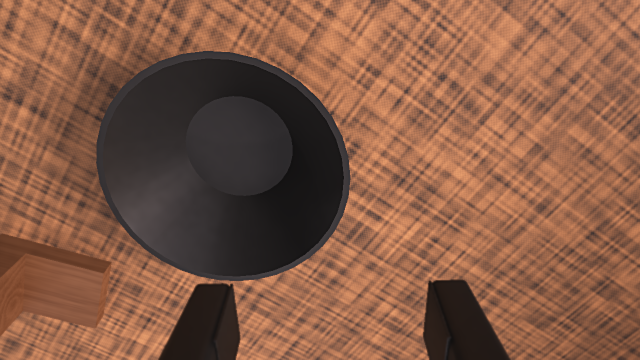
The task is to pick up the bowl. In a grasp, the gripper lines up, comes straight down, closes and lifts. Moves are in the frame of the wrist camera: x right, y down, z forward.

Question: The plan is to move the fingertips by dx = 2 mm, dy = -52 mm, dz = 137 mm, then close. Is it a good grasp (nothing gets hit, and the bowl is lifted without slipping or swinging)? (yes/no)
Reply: no

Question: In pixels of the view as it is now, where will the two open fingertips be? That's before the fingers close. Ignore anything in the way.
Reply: (284, 152) and (372, 150)

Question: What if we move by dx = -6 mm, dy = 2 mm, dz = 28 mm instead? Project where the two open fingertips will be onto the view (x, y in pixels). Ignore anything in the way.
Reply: (235, 291) and (387, 288)

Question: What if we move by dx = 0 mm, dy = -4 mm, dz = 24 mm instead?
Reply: (250, 278) and (407, 276)
